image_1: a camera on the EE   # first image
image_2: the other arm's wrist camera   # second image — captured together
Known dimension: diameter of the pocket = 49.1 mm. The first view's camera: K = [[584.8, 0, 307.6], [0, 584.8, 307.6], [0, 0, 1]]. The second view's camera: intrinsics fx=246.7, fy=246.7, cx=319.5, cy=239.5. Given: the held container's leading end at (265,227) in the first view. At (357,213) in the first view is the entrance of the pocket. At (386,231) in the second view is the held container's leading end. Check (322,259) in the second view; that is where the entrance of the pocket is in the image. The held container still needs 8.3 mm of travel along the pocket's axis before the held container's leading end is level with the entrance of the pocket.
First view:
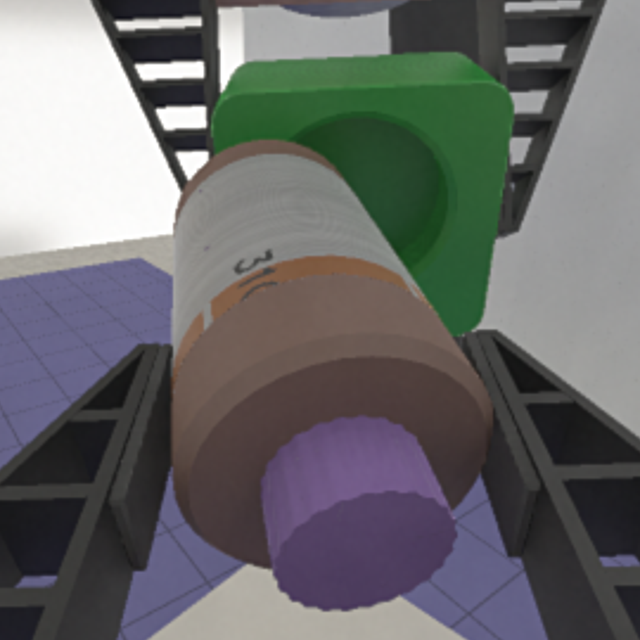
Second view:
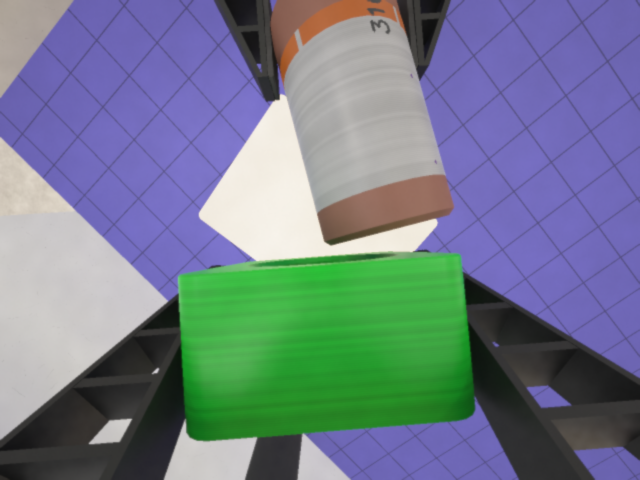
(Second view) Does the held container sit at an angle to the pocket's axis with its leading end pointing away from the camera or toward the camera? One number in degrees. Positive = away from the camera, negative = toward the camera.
1
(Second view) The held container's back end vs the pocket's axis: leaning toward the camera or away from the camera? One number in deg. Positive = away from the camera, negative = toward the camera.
-1
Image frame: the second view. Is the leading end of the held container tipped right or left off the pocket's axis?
Right
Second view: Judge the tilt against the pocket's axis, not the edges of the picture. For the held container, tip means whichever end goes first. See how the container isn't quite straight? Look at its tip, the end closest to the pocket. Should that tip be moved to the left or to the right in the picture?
Left
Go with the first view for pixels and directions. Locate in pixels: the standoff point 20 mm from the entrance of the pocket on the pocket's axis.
(363,248)
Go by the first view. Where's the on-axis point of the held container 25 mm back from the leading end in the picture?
(280,275)
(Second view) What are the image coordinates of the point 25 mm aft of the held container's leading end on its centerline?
(368,165)
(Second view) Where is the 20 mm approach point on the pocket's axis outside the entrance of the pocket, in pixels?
(318,204)
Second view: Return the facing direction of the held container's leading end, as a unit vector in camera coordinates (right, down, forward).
[0.25, 0.97, -0.04]
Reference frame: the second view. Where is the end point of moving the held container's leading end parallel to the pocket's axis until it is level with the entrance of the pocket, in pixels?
(388,254)
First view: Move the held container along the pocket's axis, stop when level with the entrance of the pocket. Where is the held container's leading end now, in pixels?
(267,214)
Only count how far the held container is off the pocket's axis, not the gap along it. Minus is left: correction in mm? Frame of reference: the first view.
23.7 mm
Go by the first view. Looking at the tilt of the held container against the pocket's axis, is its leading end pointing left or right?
Left
